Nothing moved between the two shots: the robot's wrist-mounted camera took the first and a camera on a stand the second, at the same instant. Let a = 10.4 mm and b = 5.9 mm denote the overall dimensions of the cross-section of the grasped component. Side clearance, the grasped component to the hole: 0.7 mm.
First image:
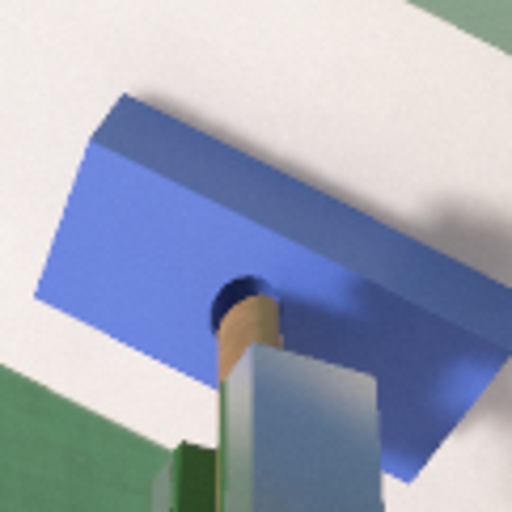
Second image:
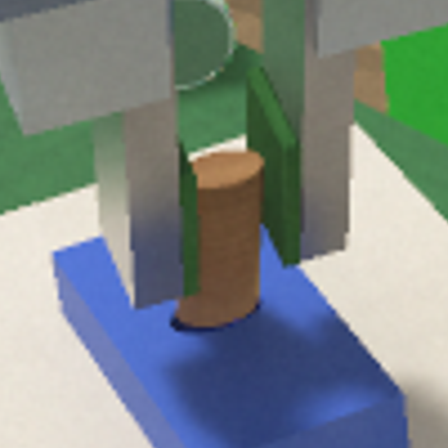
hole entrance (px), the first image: (244, 314)
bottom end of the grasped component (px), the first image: (248, 323)
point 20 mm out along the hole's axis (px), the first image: (185, 439)
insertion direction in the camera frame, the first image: [0.29, -0.60, 0.75]
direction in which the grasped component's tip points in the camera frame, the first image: [-0.01, -0.71, 0.71]
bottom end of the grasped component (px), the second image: (218, 307)
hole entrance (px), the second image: (215, 310)
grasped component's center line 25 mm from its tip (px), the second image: (221, 179)
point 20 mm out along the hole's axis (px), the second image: (196, 178)
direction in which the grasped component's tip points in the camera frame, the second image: [-0.12, 0.62, 0.77]
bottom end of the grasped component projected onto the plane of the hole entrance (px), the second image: (218, 313)
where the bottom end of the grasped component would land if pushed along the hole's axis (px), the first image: (251, 317)
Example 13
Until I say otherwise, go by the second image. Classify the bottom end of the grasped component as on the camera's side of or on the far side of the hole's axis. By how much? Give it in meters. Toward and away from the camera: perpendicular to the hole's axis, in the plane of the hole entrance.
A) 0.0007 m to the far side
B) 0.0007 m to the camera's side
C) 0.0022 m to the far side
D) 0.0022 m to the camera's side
B
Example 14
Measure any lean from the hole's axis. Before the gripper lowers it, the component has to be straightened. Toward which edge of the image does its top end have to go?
Left
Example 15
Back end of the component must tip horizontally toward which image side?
Left
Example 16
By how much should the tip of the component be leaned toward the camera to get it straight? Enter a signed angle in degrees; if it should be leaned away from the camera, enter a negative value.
18°
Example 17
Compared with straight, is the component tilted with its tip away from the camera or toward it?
It's tilted with its tip away from the camera.
